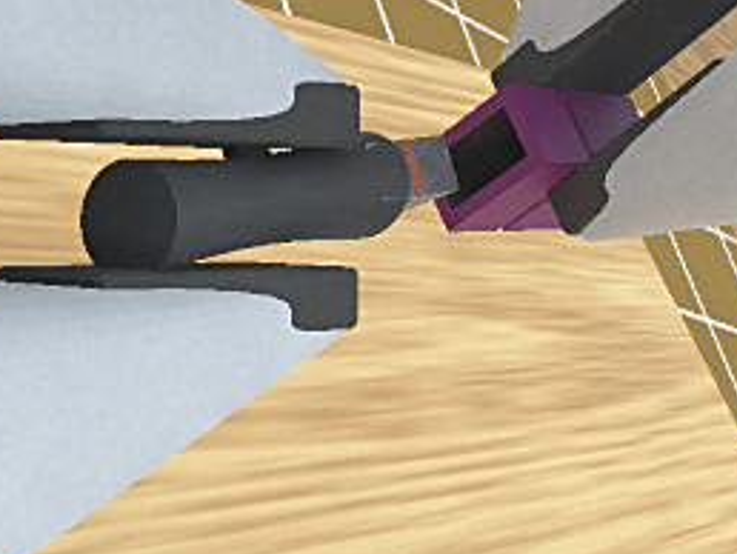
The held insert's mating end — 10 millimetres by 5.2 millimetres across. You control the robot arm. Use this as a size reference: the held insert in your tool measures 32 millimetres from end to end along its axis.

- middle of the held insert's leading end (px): (416, 177)
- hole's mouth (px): (477, 158)
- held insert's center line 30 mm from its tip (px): (151, 216)
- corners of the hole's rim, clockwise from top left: (429, 161), (503, 105), (527, 155), (452, 210)
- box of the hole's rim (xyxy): [429, 105, 527, 210]
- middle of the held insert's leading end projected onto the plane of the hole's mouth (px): (472, 178)
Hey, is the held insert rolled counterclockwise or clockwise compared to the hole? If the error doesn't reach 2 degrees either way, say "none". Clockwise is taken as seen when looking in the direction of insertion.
clockwise
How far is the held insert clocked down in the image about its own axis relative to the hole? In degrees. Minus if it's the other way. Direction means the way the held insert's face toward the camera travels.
14
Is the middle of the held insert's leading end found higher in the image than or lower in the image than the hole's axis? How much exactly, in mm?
lower, 2 mm
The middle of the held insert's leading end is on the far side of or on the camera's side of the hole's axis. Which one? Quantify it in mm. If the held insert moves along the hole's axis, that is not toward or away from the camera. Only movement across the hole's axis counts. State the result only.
far side, 1 mm
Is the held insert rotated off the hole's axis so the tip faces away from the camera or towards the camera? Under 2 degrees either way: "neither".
towards
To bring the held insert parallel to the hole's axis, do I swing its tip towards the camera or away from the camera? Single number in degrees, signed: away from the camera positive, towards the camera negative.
5
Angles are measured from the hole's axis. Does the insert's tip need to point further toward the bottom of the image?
Yes
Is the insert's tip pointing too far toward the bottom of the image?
No
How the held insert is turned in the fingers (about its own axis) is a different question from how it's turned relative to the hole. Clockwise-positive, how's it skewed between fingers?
-17°
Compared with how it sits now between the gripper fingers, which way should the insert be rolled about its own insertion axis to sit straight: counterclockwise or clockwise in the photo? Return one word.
clockwise
